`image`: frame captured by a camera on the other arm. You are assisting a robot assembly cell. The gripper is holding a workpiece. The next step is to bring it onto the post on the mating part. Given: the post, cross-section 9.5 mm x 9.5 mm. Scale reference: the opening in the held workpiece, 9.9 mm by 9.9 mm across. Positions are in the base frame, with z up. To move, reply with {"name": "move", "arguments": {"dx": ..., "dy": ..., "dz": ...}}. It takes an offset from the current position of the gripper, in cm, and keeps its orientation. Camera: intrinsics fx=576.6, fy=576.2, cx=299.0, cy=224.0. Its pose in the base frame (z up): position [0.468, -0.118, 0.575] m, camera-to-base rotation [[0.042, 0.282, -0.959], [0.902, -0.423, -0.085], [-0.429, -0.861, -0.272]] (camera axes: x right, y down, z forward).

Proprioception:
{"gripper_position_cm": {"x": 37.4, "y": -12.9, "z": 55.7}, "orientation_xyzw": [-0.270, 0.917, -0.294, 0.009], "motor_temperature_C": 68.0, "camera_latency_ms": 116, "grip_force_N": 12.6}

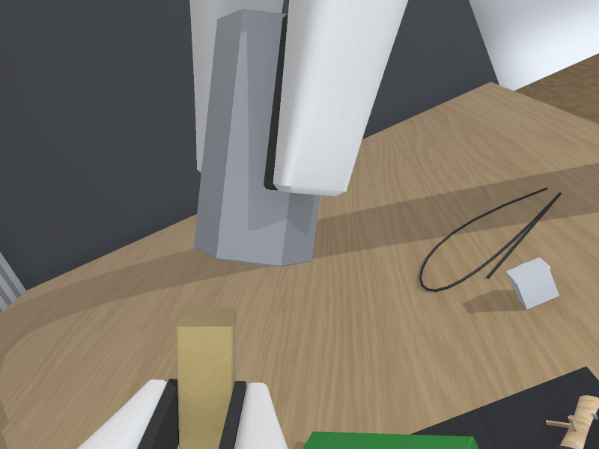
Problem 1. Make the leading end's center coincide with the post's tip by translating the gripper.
{"name": "move", "arguments": {"dx": -0.1, "dy": -1.3, "dz": -0.7}}
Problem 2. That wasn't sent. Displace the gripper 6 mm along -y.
{"name": "move", "arguments": {"dx": 0.0, "dy": -0.6, "dz": 0.0}}
